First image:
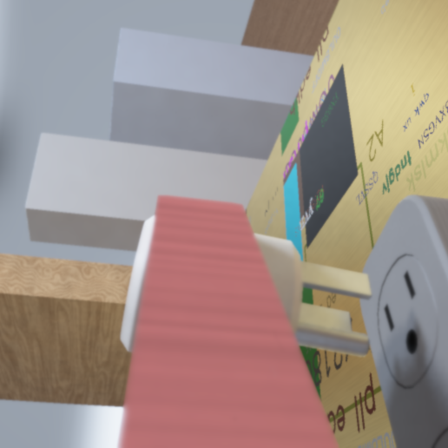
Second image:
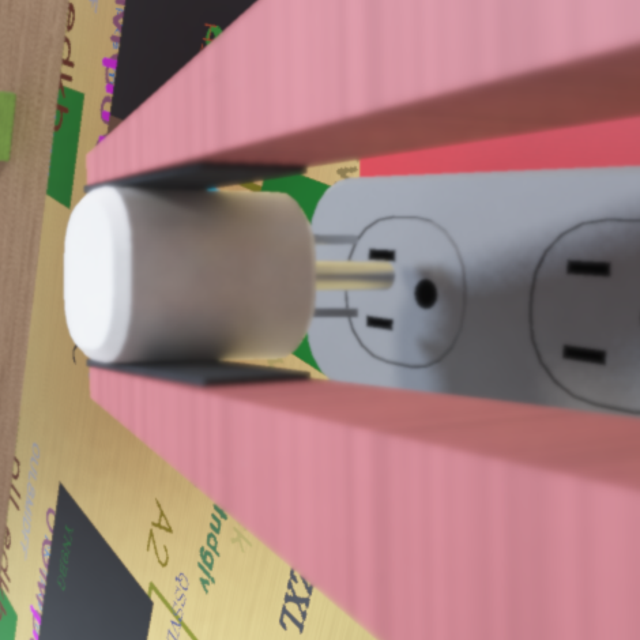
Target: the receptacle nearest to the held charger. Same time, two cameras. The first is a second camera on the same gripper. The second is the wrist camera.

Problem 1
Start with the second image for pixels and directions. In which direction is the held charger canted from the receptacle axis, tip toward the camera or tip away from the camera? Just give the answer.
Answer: Toward
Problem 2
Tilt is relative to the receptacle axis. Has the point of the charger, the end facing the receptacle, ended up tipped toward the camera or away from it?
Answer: Toward the camera
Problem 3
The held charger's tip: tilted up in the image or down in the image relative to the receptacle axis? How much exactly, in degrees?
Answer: 1° down
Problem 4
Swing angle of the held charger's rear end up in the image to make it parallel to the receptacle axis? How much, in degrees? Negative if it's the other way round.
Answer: -1
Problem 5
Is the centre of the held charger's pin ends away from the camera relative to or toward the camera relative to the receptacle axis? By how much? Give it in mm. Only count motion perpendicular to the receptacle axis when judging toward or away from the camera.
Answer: 5.0 mm toward
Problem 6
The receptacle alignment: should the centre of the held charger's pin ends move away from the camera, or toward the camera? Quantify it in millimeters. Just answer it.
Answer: 5.0 mm away
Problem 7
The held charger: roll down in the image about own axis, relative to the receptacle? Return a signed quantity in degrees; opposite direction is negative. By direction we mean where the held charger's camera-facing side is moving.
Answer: -4
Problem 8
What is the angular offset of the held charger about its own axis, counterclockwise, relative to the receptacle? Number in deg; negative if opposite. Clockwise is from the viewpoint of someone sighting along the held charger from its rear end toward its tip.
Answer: 4
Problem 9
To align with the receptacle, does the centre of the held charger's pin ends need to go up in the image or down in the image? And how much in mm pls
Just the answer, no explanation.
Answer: 2.8 mm down
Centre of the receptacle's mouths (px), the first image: [404, 319]
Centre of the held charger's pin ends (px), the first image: [362, 324]
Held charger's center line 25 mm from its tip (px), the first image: [250, 302]
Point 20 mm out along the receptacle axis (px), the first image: [321, 312]
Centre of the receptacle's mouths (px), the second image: [401, 291]
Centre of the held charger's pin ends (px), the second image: [366, 276]
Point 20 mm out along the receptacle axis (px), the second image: [312, 293]
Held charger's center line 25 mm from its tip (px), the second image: [235, 275]
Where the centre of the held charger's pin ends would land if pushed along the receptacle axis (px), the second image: [421, 275]
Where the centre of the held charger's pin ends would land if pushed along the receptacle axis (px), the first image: [416, 328]
